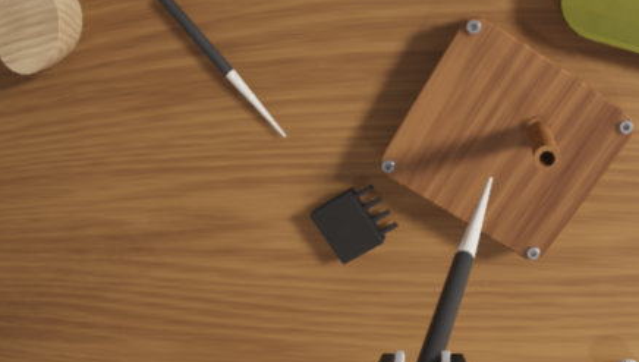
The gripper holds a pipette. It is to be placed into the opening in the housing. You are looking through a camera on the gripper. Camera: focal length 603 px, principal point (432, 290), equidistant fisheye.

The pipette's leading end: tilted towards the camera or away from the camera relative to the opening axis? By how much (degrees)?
towards, 13°

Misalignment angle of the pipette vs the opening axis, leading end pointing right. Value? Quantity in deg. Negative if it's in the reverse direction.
11

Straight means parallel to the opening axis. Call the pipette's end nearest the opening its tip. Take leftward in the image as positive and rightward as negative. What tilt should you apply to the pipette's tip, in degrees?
11°

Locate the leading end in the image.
(490, 178)

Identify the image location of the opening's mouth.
(547, 158)

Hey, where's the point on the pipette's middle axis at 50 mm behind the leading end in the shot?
(461, 267)

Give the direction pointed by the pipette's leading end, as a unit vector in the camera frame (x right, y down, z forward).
[0.25, -0.66, 0.71]

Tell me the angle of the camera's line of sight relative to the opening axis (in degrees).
16°

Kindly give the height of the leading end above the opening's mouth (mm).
24.3 mm

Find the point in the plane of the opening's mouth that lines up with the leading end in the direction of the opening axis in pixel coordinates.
(491, 160)
